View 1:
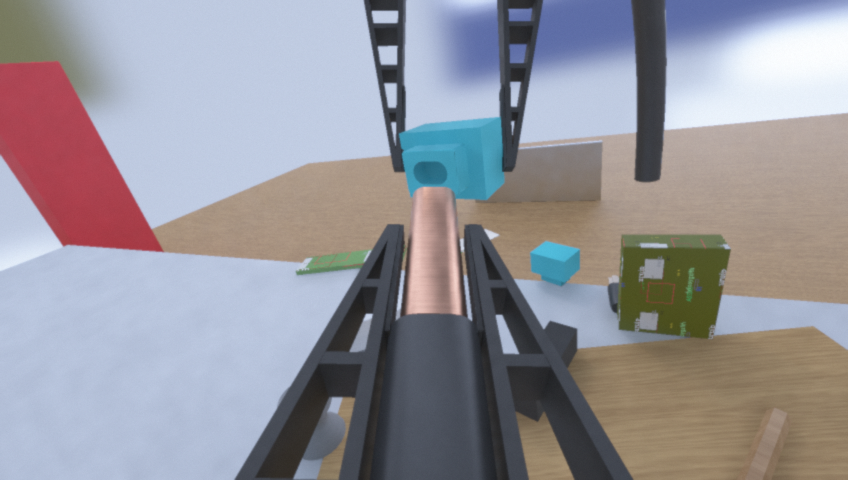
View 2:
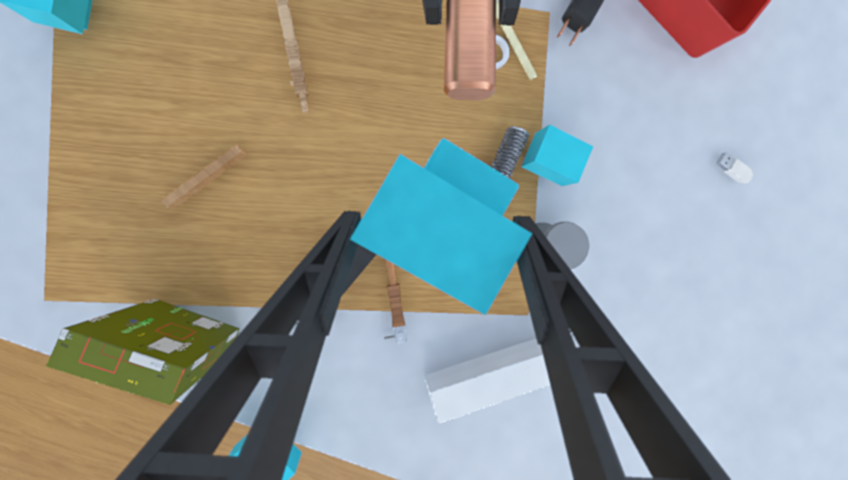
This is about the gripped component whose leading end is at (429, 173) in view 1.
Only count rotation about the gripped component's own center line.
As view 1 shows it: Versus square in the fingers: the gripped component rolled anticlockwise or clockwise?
Anticlockwise

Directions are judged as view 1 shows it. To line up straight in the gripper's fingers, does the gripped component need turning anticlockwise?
No

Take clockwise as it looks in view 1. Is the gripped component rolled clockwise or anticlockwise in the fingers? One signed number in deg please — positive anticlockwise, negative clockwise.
9.5
